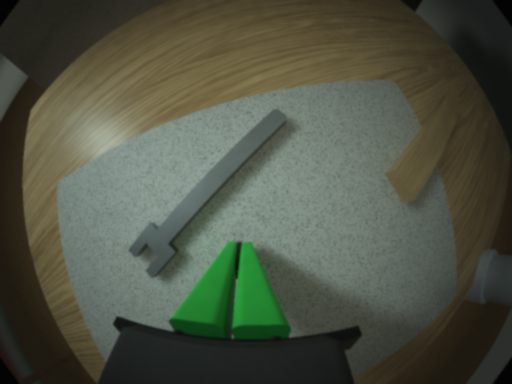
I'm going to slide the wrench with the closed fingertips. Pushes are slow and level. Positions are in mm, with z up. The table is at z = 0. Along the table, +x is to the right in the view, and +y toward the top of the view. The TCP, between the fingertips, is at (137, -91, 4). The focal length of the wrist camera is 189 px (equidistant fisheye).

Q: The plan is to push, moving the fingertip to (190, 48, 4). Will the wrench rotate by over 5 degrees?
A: No

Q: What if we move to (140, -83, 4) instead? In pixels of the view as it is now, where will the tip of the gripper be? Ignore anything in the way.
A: (244, 238)

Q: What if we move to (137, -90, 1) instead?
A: (240, 246)
